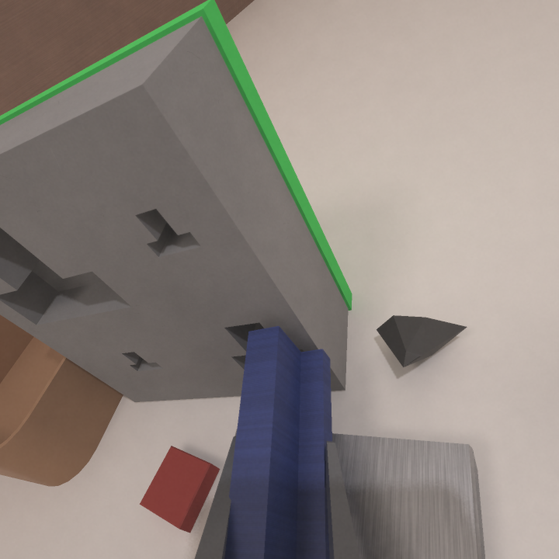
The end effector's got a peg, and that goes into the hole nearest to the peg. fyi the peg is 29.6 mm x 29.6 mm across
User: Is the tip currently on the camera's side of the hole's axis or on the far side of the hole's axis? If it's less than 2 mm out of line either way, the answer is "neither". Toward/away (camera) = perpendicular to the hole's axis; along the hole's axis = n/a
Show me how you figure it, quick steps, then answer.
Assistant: Tip at (280, 347), hole at (260, 347)
Gap along the axis ≈ 3.8 mm
Pushed straight in, it lands at (282, 339)
Its miss has a component of 12.5 px towards the camera
Scale that way ≈ 1.29 px/mm
Offset = 12.5 / 1.29 = 9.7 mm
So: camera's side

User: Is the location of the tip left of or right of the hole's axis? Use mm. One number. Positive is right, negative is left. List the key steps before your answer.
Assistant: Tip at (280, 347), hole at (260, 347)
Gap along the axis ≈ 3.8 mm
Pushed straight in, it lands at (282, 339)
Its miss has a component of 19.3 px right
Scale that way ≈ 2.52 px/mm
Offset = 19.3 / 2.52 = 7.7 mm
So: 7.7

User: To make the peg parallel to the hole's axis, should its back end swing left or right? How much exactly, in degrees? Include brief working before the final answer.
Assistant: Tip at (280, 347)
50 mm back along its center line: (271, 496)
If it were straight, that would be at (257, 492)
The difference has a component of 15.3 px right
At about 3.33 px/mm, that's 15.3 / 3.33 = 4.6 mm
Its back end leans asin(4.6 / 50) = 5° that way, so its tip points left
So: 5° left

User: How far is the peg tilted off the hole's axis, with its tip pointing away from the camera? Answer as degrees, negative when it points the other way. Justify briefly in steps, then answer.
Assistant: If it were straight, the peg would be seen about 60° from end-on
It's seen about 63° from end-on
Its back end leans 63 - 60 = 3° away from the camera, so its tip points towards the camera
So: -3

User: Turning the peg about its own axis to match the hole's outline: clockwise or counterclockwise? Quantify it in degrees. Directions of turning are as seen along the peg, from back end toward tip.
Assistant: 0°

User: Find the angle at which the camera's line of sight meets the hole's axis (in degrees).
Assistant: 60

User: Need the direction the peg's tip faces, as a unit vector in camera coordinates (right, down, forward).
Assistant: [0.06, -0.79, 0.61]

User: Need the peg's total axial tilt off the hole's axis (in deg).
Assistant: 6
